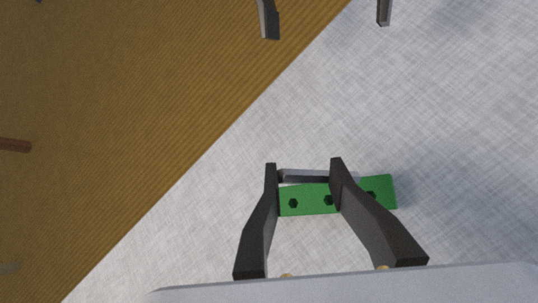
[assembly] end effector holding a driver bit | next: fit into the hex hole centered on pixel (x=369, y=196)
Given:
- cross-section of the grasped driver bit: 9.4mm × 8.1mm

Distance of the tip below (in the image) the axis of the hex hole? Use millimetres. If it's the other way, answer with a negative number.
-12

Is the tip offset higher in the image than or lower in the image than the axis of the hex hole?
higher

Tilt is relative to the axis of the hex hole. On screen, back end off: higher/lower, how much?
Lower, 2.0°

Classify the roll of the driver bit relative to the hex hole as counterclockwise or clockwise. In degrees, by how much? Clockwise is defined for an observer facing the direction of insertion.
counterclockwise, 0.6°

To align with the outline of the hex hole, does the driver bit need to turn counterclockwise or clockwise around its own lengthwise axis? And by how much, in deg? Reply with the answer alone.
clockwise, 0.6°

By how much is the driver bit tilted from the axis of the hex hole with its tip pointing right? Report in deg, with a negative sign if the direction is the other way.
29.7
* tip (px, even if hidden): [356, 177]
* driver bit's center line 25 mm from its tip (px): [329, 177]
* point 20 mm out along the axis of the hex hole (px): [365, 195]
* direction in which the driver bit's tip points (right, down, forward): [0.85, 0.07, 0.51]

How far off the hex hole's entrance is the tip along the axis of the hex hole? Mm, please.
Hard to tell from nearly end-on: about 25 to 49 mm. A side view would help.
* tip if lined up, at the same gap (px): [361, 194]
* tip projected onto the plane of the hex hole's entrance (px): [365, 181]
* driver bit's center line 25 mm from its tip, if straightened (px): [347, 174]
